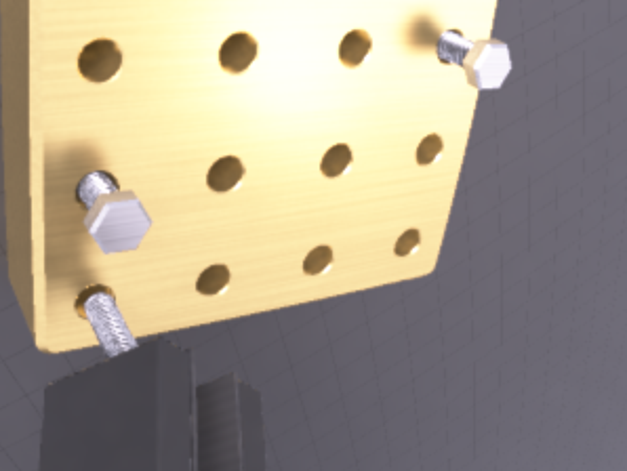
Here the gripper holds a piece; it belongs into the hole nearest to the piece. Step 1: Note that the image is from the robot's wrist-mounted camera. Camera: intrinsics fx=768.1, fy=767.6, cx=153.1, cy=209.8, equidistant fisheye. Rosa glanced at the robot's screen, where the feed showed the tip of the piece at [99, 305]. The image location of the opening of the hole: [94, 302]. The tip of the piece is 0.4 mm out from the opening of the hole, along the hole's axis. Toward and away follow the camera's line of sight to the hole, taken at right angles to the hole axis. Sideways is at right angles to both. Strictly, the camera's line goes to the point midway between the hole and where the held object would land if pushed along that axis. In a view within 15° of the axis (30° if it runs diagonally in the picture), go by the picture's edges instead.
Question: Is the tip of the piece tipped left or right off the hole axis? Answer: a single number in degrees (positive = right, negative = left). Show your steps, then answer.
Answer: Tip at [99, 305]
10 mm back along its center line: [116, 341]
If it were straight, that would be at [120, 343]
The difference has a component of 2.5 px left
At about 6.81 px/mm, that's 2.5 / 6.81 = 0.4 mm
Its tail end leans asin(0.4 / 10) = 2° that way, so its tip points right
=> 2
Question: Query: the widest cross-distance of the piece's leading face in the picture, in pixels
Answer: 30 px
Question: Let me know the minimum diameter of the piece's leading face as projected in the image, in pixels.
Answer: 25 px
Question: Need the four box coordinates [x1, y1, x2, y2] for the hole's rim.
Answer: [76, 285, 113, 318]
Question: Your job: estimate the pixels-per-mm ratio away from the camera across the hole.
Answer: 4.9
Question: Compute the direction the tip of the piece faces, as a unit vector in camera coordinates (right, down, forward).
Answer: [-0.31, -0.42, 0.86]
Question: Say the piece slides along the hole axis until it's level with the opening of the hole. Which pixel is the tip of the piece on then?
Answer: [98, 304]
